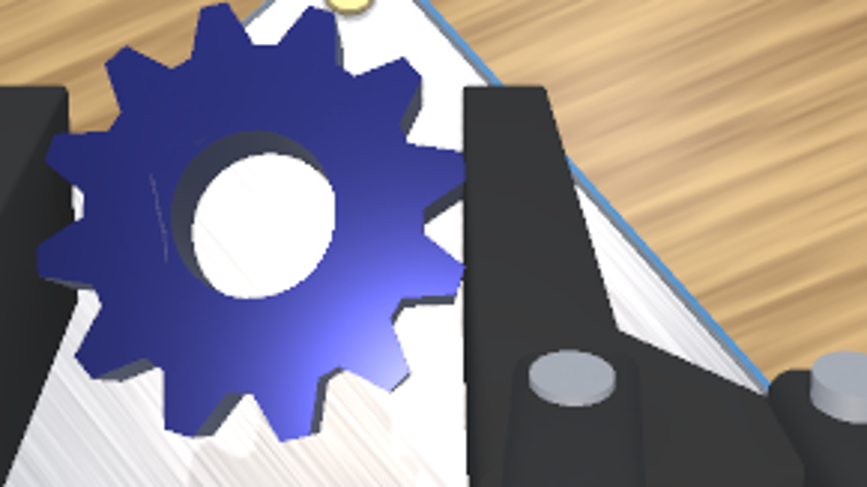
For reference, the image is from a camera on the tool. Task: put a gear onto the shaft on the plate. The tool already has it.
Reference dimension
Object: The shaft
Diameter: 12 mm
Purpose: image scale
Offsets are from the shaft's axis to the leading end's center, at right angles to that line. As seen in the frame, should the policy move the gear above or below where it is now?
Above
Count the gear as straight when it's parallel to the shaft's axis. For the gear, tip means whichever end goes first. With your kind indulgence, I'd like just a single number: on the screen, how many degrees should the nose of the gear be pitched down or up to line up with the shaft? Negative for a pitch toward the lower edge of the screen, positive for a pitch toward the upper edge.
+2°
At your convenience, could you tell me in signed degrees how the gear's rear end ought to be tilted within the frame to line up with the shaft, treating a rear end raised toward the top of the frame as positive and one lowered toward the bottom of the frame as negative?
-2°
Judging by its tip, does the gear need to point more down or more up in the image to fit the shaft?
up
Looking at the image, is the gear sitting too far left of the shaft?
Yes
